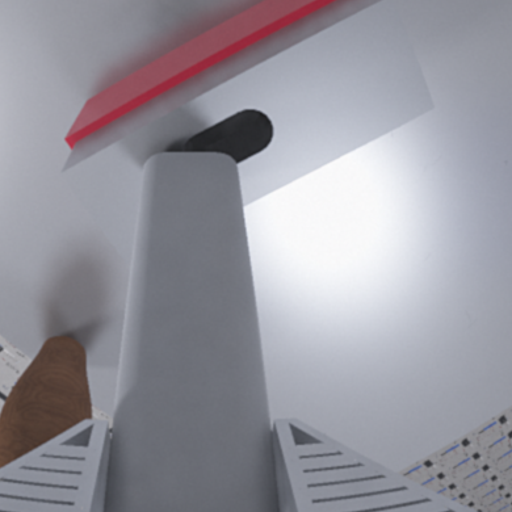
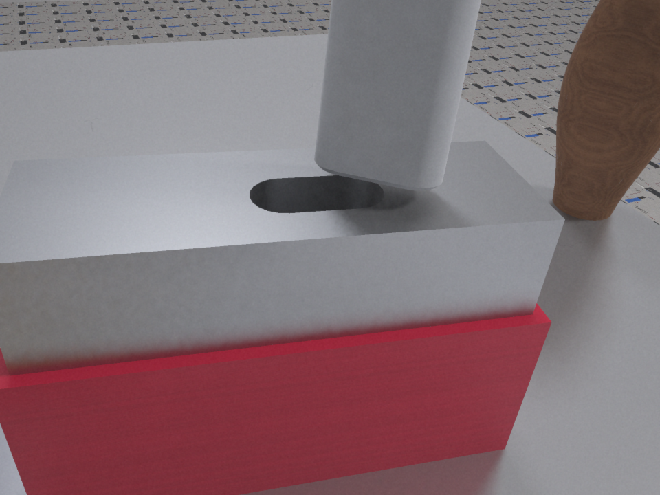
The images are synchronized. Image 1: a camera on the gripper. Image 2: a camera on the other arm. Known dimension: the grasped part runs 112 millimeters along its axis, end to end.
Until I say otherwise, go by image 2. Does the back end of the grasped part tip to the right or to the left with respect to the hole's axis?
right

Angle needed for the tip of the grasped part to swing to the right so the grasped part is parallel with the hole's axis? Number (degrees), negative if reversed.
2

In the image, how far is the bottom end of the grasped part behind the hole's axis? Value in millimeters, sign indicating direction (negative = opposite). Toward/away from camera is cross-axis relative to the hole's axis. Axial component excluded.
5

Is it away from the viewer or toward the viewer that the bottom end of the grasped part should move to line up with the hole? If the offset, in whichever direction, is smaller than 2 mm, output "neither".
toward

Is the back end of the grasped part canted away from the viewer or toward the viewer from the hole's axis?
away

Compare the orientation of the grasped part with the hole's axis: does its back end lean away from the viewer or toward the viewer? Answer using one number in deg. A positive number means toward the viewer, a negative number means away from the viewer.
-8

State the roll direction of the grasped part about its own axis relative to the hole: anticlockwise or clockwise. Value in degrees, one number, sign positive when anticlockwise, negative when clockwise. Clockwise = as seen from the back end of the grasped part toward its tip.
-30

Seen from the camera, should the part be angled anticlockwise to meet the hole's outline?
Yes

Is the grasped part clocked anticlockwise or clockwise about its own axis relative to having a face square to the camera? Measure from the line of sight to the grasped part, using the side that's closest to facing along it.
clockwise

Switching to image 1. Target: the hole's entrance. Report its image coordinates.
(227, 143)

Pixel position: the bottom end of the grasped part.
(190, 170)

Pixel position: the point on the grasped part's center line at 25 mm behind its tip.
(191, 219)

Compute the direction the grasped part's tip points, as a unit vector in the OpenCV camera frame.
[0.01, -0.54, 0.84]

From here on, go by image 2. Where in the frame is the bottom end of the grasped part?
(376, 174)

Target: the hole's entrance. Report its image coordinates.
(317, 193)

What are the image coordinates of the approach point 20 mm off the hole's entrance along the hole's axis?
(323, 110)

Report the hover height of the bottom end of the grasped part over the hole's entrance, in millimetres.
4

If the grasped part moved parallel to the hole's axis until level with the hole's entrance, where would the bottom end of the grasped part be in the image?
(375, 188)

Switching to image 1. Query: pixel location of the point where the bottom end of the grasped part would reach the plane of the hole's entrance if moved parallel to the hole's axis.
(190, 165)
